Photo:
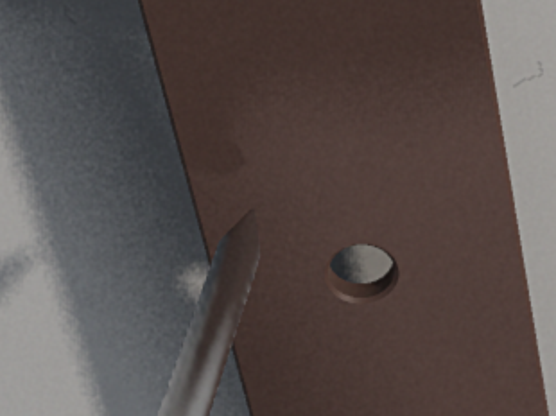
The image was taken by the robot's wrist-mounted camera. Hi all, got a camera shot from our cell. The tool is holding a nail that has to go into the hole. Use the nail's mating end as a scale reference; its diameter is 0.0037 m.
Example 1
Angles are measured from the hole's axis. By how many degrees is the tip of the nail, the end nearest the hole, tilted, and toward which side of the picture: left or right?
11° to the right

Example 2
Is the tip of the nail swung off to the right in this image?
Yes.

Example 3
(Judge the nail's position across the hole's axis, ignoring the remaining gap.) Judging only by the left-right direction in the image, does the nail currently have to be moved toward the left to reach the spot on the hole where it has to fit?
No

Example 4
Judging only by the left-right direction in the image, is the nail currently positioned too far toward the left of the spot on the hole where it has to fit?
Yes

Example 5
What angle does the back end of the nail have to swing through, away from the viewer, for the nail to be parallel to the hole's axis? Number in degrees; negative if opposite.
-3

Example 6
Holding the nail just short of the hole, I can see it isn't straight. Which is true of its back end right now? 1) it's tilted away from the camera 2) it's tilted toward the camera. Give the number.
1

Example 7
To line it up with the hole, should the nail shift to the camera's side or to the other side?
the other side

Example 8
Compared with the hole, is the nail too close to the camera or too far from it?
Too close

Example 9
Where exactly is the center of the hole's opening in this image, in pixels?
(361, 274)

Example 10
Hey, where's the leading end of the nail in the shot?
(252, 211)

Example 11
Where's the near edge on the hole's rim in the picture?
(361, 247)

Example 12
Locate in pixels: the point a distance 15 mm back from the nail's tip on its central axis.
(214, 324)

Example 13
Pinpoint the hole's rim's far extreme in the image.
(361, 300)

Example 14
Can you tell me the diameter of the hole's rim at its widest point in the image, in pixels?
66

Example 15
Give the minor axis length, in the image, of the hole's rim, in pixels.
53

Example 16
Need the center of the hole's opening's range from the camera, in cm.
17.8 cm

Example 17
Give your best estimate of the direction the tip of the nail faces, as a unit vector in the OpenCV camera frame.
[0.24, -0.58, 0.77]

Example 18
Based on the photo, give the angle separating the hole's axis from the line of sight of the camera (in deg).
36

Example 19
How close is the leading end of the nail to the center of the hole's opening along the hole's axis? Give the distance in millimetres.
6.4 mm

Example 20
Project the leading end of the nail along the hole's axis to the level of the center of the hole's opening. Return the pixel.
(253, 170)

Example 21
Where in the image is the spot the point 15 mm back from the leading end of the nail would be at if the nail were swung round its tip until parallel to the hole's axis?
(249, 319)
